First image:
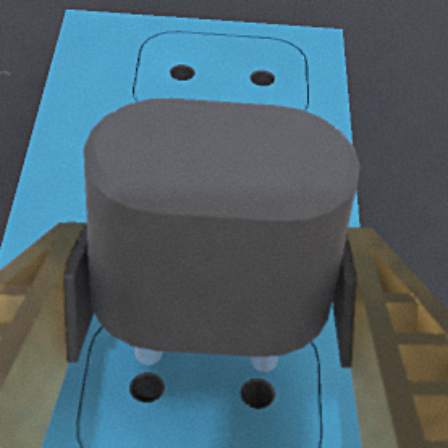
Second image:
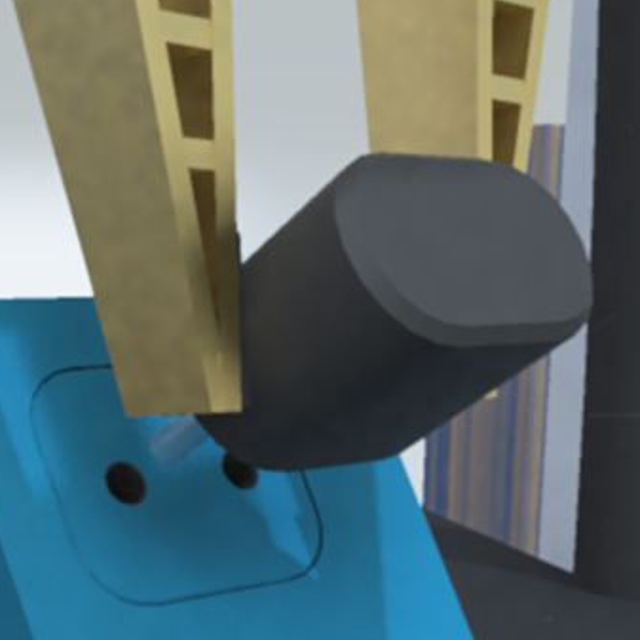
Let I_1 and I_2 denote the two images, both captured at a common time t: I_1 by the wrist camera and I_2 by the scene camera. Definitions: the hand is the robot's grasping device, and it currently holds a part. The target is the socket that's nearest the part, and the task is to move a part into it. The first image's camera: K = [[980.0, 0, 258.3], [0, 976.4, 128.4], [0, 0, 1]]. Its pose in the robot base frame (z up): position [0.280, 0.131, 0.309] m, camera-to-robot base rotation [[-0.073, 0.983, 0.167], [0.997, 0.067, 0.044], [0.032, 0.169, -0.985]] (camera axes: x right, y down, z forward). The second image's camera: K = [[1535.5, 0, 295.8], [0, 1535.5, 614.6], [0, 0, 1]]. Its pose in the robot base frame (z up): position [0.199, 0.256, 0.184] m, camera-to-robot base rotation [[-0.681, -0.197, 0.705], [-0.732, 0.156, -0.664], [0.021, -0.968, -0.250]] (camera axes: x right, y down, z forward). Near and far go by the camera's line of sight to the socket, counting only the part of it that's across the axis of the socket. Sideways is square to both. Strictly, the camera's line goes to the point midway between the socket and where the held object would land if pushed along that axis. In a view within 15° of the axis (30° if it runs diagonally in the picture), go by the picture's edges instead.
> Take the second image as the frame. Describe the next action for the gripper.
It's lined up and straight, so slide it straight in.
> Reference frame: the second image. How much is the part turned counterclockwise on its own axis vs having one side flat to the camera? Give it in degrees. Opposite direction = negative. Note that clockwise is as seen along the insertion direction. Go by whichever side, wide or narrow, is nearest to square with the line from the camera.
-24
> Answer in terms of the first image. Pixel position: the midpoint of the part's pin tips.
(206, 358)
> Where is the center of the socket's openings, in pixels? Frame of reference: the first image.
(202, 390)
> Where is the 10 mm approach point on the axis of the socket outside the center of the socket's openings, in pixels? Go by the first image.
(205, 356)
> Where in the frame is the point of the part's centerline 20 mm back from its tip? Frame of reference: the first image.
(212, 282)
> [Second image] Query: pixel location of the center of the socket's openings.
(184, 476)
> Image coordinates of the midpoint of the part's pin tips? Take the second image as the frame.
(223, 444)
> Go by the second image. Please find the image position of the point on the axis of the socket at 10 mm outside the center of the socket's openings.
(227, 442)
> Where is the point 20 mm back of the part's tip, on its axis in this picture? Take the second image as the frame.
(318, 369)
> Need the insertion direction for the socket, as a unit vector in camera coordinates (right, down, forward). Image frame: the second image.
[-0.59, 0.35, 0.73]
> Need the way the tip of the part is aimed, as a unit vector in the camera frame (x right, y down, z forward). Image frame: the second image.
[-0.58, 0.35, 0.73]
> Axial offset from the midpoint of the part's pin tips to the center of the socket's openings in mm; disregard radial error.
9.4 mm
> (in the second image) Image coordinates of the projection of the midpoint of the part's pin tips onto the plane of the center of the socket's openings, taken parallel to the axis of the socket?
(183, 476)
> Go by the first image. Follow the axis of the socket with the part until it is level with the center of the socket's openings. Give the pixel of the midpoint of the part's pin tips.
(203, 390)
